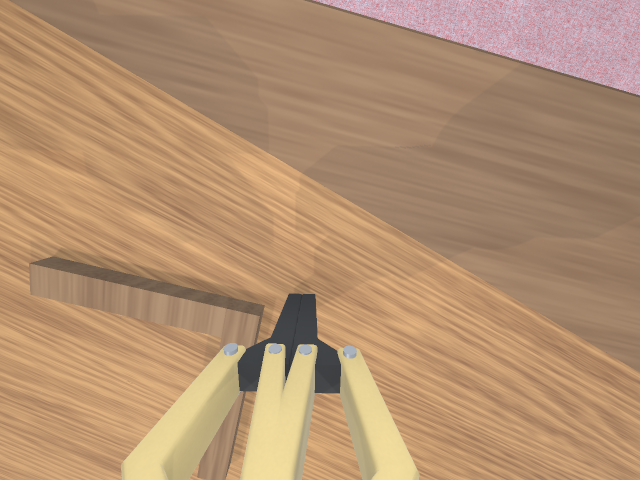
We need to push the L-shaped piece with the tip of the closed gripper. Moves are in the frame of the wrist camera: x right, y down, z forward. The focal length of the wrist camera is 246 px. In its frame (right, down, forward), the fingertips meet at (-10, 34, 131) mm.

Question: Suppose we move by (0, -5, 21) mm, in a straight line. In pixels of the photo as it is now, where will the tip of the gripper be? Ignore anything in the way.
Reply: (305, 286)

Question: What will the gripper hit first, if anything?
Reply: The table

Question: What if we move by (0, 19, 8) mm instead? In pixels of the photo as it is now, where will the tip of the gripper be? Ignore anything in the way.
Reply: (303, 333)

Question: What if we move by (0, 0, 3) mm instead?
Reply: (302, 302)

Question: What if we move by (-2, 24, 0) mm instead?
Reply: (298, 349)
